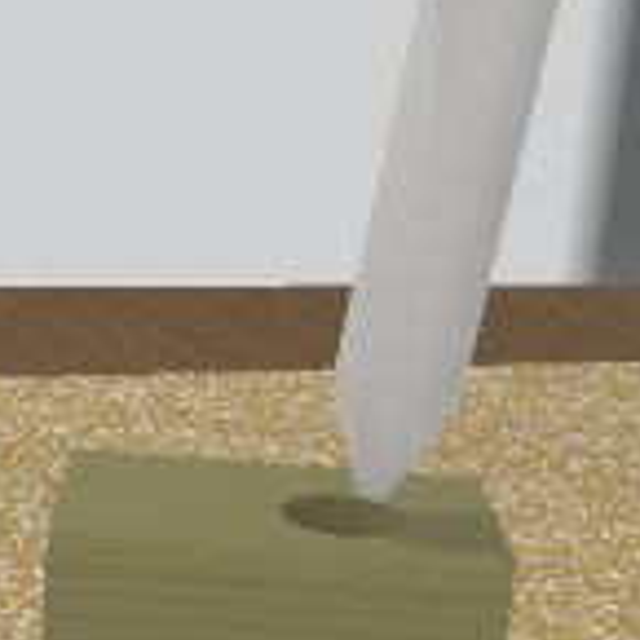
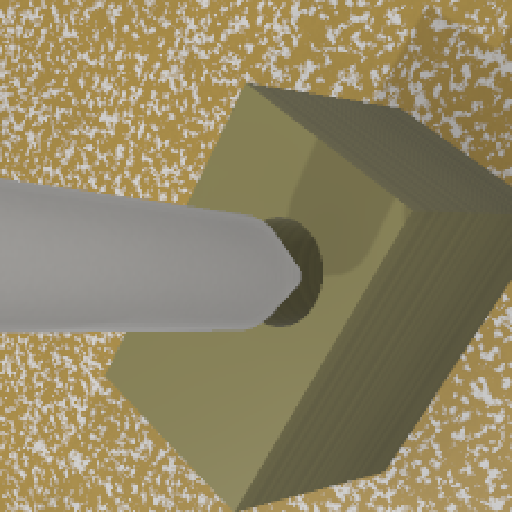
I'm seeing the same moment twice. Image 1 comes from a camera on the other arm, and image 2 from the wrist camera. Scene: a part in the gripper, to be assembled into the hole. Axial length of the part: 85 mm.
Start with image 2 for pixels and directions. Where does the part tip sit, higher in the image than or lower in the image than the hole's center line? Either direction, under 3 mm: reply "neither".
neither

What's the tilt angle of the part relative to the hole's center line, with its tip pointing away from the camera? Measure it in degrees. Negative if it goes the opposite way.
7

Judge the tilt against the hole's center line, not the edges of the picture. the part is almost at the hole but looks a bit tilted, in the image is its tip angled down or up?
its tip is angled down.

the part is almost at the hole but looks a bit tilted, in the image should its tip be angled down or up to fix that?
its tip should be angled up.

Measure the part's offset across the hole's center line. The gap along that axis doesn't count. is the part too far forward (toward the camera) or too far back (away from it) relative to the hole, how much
too far forward, 5.1 mm

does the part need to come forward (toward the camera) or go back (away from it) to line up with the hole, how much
back, 5.1 mm
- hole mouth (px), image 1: (344, 515)
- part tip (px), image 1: (371, 494)
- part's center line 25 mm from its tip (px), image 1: (421, 284)
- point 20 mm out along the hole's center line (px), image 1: (360, 348)
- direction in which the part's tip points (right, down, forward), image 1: [-0.19, 0.92, 0.35]
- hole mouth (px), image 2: (278, 272)
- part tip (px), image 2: (289, 276)
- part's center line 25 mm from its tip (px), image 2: (179, 268)
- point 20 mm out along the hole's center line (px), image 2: (179, 275)
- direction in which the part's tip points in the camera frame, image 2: [0.57, -0.04, 0.82]
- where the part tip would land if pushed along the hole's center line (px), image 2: (308, 275)
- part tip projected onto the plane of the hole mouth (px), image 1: (368, 528)

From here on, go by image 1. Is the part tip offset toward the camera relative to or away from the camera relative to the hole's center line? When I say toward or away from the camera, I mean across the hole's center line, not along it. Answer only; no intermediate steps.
toward

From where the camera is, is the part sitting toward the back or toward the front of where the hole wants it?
front
